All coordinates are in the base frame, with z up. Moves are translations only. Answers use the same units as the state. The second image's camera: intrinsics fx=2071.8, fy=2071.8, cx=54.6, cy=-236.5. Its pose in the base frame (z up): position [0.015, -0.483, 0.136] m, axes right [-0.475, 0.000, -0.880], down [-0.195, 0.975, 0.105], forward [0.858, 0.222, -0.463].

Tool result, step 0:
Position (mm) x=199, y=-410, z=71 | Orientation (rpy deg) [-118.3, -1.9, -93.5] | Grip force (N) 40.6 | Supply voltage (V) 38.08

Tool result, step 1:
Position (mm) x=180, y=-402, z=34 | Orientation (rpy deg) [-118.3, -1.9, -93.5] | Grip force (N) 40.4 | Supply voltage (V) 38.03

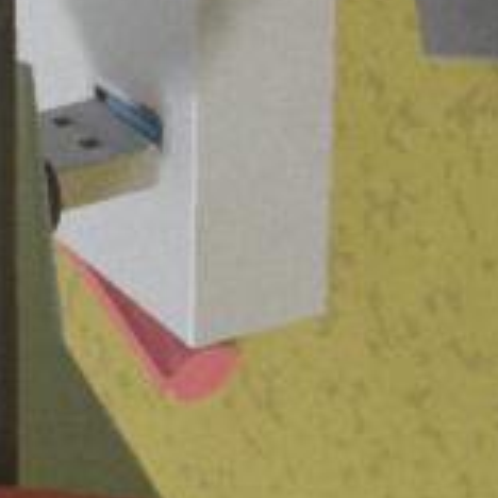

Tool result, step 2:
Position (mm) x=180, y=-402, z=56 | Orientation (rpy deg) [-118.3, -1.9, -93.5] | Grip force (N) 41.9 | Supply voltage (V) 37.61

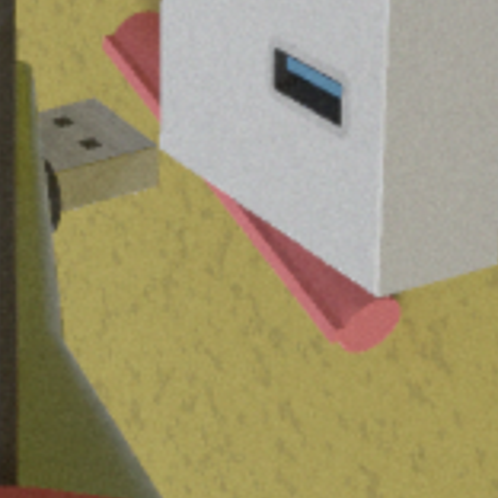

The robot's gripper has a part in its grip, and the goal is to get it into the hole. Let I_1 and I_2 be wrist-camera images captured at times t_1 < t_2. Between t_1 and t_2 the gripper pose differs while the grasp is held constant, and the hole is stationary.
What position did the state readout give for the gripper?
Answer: x=180, y=-402, z=56
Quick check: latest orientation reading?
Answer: [-118.3, -1.9, -93.5]
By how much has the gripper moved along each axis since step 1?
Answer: x=0, y=0, z=22
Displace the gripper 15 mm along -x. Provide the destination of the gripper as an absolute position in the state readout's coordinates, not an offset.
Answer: x=165, y=-402, z=56
